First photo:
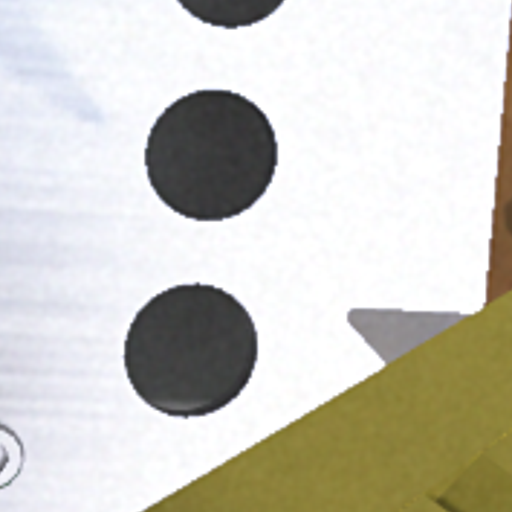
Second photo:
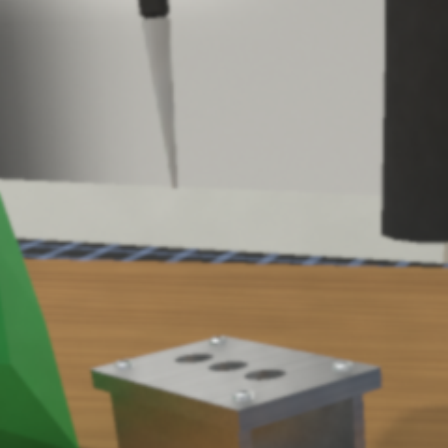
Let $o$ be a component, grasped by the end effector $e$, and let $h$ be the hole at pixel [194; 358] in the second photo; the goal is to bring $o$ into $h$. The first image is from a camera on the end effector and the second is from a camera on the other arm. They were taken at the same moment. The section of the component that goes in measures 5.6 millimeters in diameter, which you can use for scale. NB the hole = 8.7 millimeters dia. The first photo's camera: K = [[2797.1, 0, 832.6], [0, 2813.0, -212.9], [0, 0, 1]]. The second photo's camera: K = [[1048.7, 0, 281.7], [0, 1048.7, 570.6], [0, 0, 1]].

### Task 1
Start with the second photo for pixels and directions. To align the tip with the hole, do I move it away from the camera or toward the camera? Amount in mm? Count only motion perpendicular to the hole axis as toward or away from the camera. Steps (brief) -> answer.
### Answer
Tip at [175, 188], hole at [194, 358]
Gap along the axis ≈ 36.0 mm
Pushed straight in, it lands at [195, 365]
Its miss has a component of 6.9 px toward the camera
Scale that way ≈ 1.06 px/mm
Offset = 6.9 / 1.06 = 6.5 mm
Answer: Away, 6.5 mm
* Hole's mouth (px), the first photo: [191, 350]
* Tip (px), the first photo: [356, 317]
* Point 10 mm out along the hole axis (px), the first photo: [212, 366]
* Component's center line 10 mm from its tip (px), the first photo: [393, 334]
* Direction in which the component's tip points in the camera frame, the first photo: [-0.35, 0.09, 0.93]
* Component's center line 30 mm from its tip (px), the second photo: [155, 20]
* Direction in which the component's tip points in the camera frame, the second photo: [0.08, 0.90, 0.42]
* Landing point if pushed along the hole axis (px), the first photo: [254, 267]

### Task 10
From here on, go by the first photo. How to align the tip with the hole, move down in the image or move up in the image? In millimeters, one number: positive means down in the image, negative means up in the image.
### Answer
5.2
